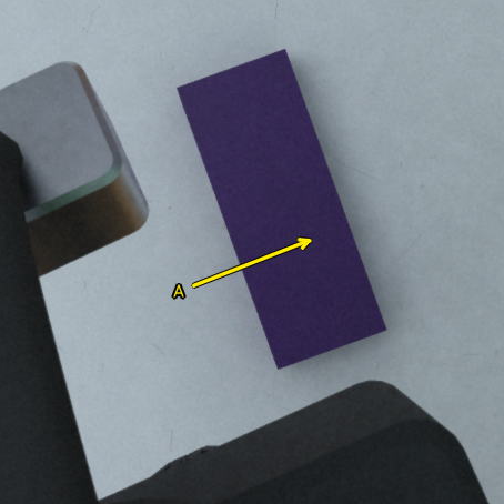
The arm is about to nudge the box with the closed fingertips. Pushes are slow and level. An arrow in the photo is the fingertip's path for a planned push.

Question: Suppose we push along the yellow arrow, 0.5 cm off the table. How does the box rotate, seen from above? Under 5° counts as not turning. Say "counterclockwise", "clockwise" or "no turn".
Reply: counterclockwise
